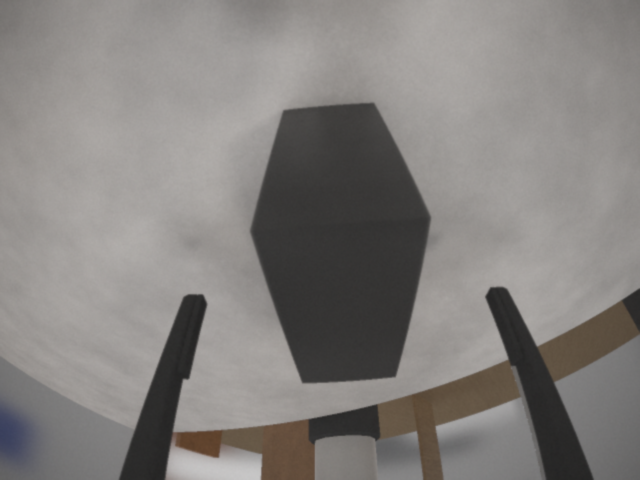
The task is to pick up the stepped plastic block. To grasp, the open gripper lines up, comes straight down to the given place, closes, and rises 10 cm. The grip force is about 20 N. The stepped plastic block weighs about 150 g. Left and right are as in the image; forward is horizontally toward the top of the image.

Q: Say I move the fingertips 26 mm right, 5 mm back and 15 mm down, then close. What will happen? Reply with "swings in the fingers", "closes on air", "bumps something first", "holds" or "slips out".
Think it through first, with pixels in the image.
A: Open fingertips: (285, 276) and (520, 268)
Their height above the table: 25 mm
Way in: clear.
The fingers overlap it by 38 mm from their tips.
Width at the pads: 30 mm
Once gripped, the pads press on it head-on.
Weight: about 150 g
Center of mass: (341, 273), 1 mm horizontally from the middle of where it's gripped
The pads can hold that.
Answer: holds

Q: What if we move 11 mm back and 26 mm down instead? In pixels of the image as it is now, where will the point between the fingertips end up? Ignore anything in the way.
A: (344, 264)

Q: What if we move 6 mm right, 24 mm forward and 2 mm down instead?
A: (378, 238)
